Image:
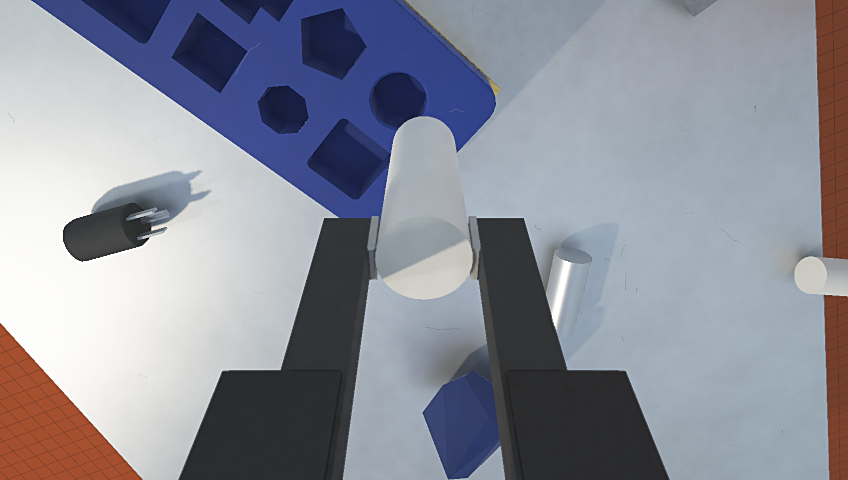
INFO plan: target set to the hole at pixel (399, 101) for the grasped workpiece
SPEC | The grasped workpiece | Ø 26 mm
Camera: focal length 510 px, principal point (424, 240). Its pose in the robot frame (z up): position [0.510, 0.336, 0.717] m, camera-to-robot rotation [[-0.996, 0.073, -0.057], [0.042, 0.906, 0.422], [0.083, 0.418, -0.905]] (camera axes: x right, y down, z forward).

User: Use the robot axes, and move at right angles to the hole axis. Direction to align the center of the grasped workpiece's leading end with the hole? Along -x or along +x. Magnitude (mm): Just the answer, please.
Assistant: +x, 11.5 mm
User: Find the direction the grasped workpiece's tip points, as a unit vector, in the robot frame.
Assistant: [-0.09, -0.09, -0.99]
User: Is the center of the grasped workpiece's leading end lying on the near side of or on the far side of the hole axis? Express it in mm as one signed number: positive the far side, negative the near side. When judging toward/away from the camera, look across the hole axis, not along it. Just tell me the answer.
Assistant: 7.3
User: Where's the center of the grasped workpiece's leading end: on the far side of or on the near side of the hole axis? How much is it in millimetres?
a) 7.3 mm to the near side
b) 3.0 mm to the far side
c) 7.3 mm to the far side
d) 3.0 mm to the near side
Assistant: c
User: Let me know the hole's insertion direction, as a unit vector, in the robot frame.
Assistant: [-0.09, -0.09, -0.99]
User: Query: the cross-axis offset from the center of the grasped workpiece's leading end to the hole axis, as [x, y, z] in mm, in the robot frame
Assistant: [11.5, -8.8, -0.2]
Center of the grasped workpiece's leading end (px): (424, 147)
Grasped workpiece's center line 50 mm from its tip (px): (424, 198)
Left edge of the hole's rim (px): (371, 99)
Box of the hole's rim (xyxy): [371, 72, 426, 128]
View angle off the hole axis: 15°
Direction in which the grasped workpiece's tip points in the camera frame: [0.00, -0.50, 0.87]
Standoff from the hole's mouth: 39.4 mm
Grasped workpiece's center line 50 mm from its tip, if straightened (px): (424, 199)
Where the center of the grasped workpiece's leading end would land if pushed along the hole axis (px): (424, 118)
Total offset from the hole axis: 14.4 mm
